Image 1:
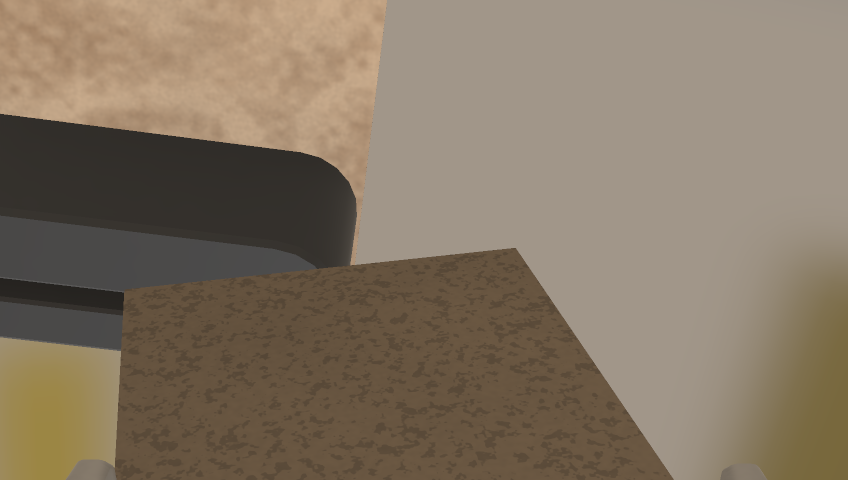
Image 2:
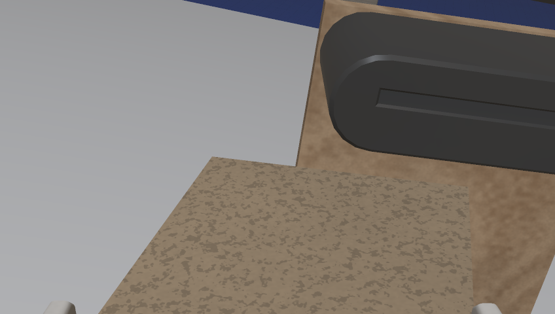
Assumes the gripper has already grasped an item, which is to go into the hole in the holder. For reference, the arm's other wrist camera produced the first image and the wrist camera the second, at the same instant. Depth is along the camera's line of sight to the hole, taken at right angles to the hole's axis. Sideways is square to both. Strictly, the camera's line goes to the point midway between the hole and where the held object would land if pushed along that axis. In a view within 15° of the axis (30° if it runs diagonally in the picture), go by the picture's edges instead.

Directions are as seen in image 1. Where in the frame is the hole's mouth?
[93, 300]

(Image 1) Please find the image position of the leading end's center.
[328, 275]

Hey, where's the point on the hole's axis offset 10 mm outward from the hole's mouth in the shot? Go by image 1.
[69, 341]

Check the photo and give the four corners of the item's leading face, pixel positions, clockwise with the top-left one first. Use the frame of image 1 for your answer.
[124, 288], [515, 247], [514, 263], [127, 306]

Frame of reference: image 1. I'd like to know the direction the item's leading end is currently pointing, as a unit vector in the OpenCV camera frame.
[-0.23, -0.45, 0.86]

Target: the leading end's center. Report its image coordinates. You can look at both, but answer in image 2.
[334, 176]

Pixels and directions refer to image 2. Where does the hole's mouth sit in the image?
[502, 113]

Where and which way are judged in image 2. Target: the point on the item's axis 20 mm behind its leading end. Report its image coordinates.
[315, 235]

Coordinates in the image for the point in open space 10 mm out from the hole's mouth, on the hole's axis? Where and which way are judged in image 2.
[520, 136]

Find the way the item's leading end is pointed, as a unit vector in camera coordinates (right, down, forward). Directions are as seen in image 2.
[0.23, -0.44, 0.87]

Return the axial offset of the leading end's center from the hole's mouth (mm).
9

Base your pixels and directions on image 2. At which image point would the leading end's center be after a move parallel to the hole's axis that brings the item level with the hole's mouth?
[331, 154]

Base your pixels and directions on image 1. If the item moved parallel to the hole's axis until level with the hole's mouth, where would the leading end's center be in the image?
[334, 241]

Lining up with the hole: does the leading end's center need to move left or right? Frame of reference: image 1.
Left

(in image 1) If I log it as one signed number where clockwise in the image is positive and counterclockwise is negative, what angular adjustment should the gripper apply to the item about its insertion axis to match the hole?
7°

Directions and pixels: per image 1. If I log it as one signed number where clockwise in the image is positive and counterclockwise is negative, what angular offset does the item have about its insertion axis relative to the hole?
-7°

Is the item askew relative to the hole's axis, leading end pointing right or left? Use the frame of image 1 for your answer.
Left

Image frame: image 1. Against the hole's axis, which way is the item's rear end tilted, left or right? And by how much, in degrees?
12° right

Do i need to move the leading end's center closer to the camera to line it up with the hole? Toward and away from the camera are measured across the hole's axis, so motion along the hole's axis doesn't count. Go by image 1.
No

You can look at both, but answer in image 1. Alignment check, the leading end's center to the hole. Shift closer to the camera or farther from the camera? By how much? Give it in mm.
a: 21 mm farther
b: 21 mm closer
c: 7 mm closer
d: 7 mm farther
a
